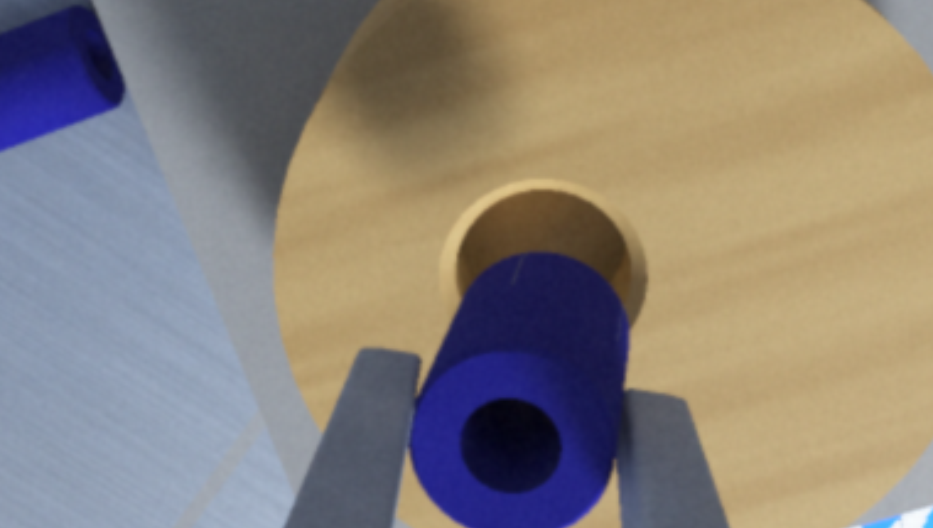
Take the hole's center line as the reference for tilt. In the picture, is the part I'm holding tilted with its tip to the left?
No

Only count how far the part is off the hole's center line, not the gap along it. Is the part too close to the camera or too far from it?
Too far

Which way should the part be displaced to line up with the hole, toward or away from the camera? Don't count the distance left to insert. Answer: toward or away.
toward

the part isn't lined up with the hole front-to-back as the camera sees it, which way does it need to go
forward, toward the camera

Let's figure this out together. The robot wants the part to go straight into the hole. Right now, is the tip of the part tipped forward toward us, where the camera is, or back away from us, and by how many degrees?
Back away from us, 4 degrees.

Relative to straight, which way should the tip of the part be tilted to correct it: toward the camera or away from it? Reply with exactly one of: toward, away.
toward
